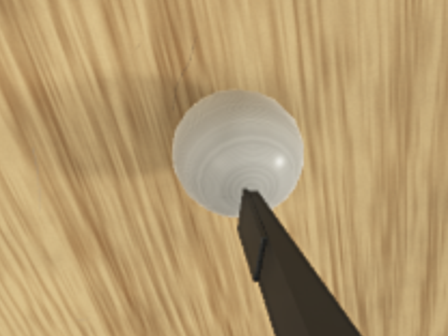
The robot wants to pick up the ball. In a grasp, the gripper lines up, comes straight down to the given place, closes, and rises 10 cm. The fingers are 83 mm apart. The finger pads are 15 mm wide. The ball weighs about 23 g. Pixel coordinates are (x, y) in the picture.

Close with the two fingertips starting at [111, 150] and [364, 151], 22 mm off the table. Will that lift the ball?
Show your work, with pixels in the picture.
Way in: clear.
The fingers overlap it by 20 mm from their tips.
Width at the pads: 41 mm
Once gripped, the pads press on it about 10° from head-on.
Weight: about 23 g
Center of mass: [235, 152], 2 mm horizontally from the middle of where it's gripped
The pads can hold that.
Answer: Yes.
